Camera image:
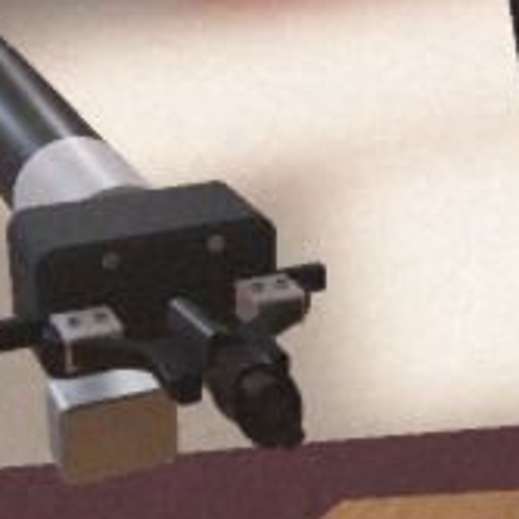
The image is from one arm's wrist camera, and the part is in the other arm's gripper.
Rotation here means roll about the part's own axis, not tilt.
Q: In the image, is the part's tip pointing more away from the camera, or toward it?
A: toward
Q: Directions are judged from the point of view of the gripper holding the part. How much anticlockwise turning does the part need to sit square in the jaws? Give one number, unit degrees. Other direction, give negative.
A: 27
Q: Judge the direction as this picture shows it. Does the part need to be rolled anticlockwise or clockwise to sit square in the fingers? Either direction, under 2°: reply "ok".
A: clockwise
